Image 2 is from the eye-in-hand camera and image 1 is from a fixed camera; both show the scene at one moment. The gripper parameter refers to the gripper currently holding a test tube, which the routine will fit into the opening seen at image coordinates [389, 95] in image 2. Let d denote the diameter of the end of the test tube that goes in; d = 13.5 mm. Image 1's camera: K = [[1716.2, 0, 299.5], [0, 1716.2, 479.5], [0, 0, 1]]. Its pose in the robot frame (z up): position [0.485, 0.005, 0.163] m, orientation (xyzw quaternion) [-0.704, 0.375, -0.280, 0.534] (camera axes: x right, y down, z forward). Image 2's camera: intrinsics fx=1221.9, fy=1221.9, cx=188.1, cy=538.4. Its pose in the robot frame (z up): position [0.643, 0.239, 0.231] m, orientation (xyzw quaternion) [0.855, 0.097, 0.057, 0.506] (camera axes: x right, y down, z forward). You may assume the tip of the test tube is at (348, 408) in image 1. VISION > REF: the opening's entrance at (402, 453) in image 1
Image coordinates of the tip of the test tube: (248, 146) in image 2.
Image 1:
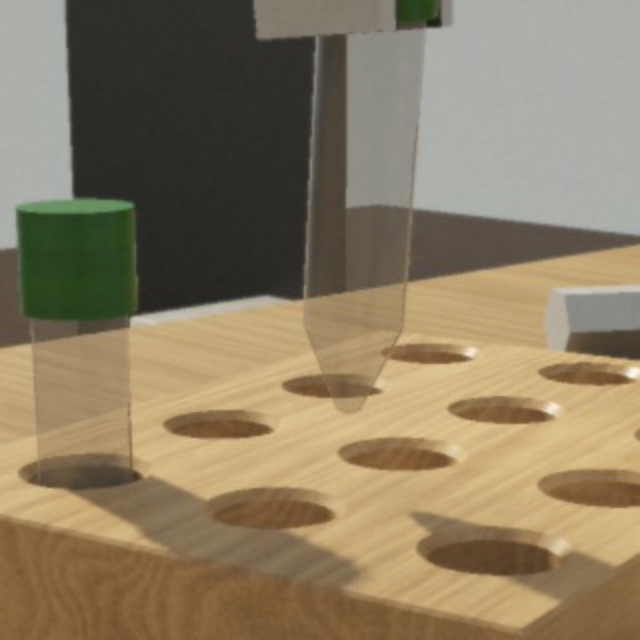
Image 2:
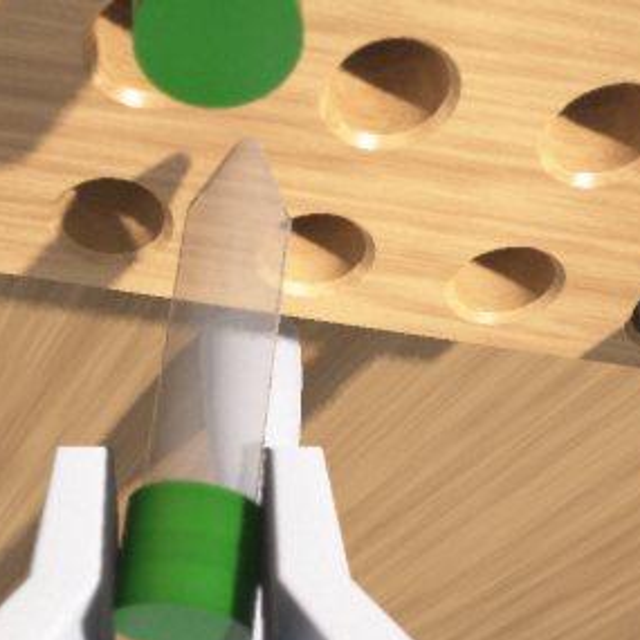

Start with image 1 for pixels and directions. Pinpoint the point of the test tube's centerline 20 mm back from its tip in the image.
(356, 268)
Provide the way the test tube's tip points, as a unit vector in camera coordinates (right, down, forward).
[-0.04, 0.91, 0.42]
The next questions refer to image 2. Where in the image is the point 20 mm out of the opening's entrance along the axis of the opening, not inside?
(401, 204)
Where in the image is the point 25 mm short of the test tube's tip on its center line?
(226, 306)
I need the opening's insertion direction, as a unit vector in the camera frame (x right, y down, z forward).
[0.00, -0.88, 0.48]
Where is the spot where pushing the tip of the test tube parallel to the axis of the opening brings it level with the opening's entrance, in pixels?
(246, 87)
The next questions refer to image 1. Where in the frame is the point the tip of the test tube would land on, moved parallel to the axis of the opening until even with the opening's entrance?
(347, 487)
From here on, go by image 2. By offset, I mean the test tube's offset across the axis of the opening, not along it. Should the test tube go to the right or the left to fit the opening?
It should go to the right.
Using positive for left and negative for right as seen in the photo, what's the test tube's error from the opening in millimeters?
+19 mm
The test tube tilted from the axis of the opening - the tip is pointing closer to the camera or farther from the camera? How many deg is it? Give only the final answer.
5° closer
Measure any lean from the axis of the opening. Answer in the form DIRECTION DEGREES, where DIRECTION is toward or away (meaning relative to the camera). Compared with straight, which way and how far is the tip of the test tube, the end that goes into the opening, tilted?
toward 5
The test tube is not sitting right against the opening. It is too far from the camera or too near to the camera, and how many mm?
Too near to the camera, by 4 mm.
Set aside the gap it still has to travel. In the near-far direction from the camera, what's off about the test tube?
It's too near the camera.
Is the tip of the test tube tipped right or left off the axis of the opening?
Right
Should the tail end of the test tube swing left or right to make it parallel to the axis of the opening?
Right
